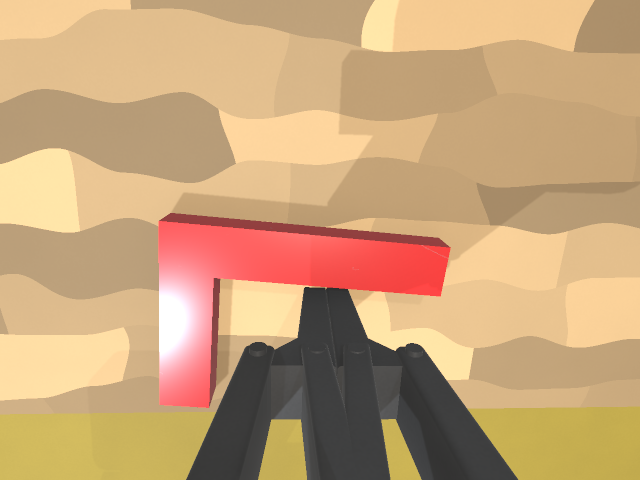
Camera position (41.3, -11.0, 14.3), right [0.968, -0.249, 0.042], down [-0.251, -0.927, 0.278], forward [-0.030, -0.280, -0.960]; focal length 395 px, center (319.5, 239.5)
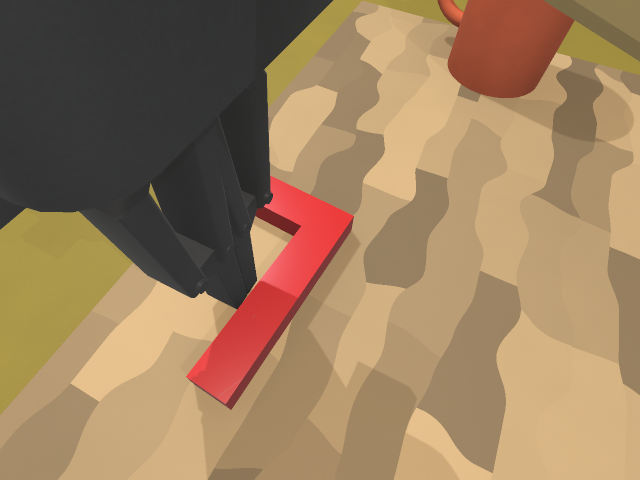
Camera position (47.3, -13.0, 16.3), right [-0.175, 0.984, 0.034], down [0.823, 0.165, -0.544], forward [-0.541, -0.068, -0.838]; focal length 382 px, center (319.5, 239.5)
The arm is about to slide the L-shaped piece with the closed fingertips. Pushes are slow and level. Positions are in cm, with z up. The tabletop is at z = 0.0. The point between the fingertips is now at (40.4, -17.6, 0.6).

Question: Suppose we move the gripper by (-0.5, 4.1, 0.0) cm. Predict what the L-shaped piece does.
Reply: It slides, and turns counterclockwise by about 35° (seen from above).
